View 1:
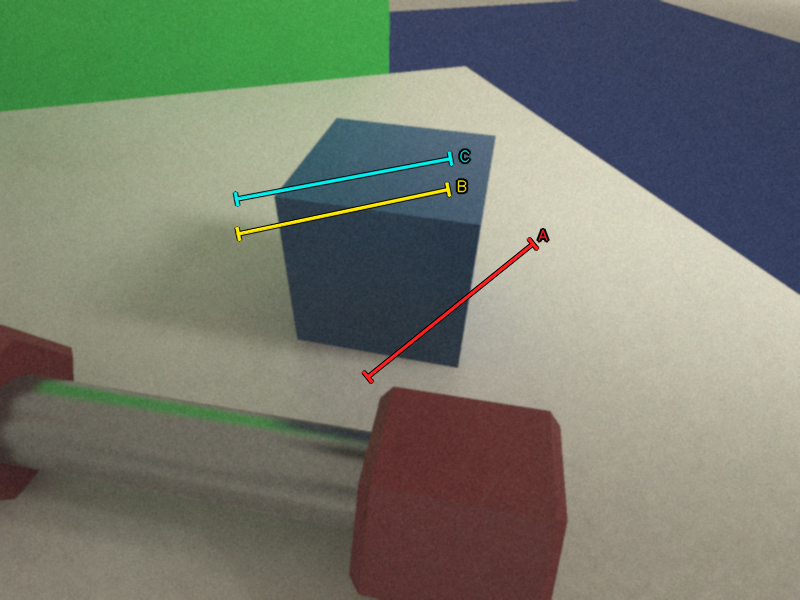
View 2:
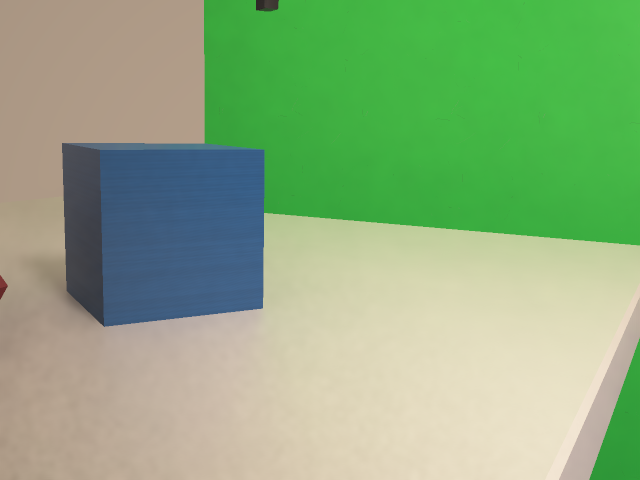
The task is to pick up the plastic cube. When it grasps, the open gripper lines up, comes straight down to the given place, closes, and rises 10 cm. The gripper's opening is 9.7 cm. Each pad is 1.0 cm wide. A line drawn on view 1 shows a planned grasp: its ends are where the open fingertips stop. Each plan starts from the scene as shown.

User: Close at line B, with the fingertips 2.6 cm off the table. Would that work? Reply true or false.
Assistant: false

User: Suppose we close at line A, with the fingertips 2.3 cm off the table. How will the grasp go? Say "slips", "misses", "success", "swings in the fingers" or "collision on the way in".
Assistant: slips

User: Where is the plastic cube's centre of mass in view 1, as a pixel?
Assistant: (395, 238)
